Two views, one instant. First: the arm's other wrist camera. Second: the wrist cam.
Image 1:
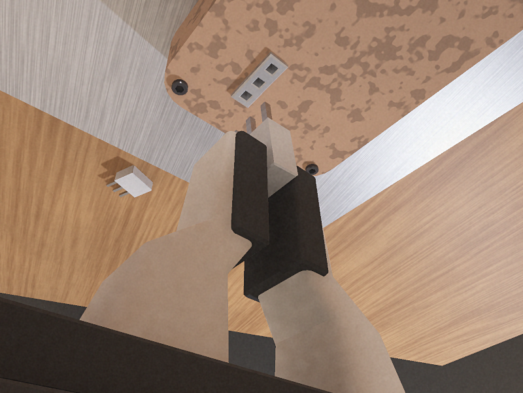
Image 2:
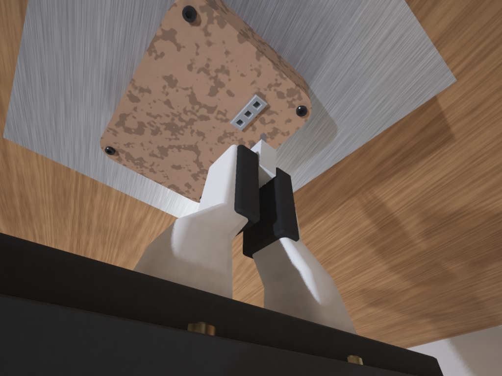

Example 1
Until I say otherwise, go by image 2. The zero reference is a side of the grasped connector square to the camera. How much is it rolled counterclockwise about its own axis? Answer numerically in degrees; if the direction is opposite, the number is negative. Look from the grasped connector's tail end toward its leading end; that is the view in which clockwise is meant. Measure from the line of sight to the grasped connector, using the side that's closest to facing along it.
-35
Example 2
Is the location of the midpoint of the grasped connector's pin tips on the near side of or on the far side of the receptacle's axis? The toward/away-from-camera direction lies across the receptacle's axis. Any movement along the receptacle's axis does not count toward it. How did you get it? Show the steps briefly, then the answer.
Image 2: leading end at (253, 144), receptacle at (248, 114)
Image 1: leading end at (250, 119), receptacle at (258, 83)
Let g be the gap along the axis, d the offset away from image 2's camera, and s the offset to the right in image 2
s ≈ 2.5 mm
In image 2 it looks 9.7 mm out along the axis: 0.52 g + 0.86 d - 0.02 s = 9.7
In image 1 it looks 7.7 mm out along the axis: 0.56 g - 0.82 d - 0.09 s = 7.7
Solving: g = 16.3 mm, d = 1.5 mm
Answer: Far side
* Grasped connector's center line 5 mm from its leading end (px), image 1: (252, 135)
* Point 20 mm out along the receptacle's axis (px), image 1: (261, 135)
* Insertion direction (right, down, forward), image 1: [-0.03, -0.76, 0.65]
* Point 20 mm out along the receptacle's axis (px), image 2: (246, 146)
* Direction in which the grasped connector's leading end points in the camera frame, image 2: [0.07, -0.70, 0.71]
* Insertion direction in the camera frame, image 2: [0.03, -0.73, 0.69]
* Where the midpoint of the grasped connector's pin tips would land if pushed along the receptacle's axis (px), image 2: (254, 118)
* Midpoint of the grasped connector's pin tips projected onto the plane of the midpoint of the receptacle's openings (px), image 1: (249, 78)
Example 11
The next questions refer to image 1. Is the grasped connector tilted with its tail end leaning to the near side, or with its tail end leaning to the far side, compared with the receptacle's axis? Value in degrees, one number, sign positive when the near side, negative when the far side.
-2
